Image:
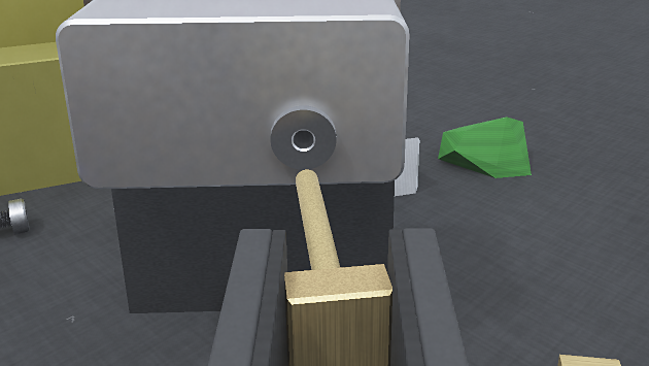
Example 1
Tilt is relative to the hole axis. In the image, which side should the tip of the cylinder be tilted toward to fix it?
Right

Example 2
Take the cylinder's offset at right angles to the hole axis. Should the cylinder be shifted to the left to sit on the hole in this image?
Yes

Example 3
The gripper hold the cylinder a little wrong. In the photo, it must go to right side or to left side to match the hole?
Left side
